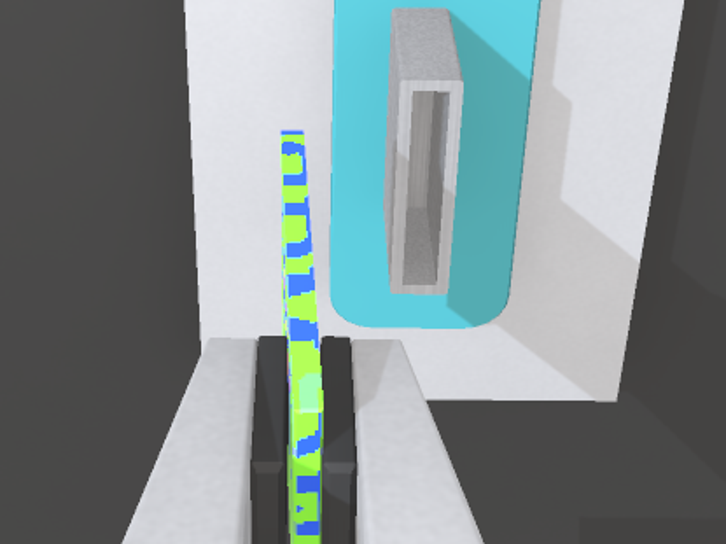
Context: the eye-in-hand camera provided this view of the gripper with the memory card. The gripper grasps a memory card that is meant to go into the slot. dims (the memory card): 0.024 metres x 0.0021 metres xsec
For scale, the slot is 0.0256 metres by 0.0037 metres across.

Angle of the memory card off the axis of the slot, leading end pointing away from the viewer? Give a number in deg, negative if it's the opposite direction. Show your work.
If it were straight, the memory card would be seen about 41° from end-on
It's seen about 41° from end-on
Its rear end leans 41 - 41 = 0°
=> 0
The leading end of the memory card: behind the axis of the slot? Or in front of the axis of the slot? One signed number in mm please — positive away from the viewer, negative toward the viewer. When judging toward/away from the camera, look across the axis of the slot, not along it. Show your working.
Leading end at (292, 229), slot at (425, 192)
Gap along the axis ≈ 8.8 mm
Pushed straight in, it lands at (293, 171)
Its miss has a component of 27.3 px toward the viewer
Scale that way ≈ 7.62 px/mm
Offset = 27.3 / 7.62 = 3.6 mm
=> -3.6
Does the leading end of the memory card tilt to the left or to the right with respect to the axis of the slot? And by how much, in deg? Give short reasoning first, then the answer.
Leading end at (292, 229)
30 mm back along its center line: (306, 503)
If it were straight, that would be at (287, 504)
The difference has a component of 19.2 px to the right
At about 13.35 px/mm, that's 19.2 / 13.35 = 1.4 mm
Its rear end leans asin(1.4 / 30) = 3° that way, so its leading end points to the left
=> 3° left
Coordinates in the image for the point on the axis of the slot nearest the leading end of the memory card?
(432, 251)
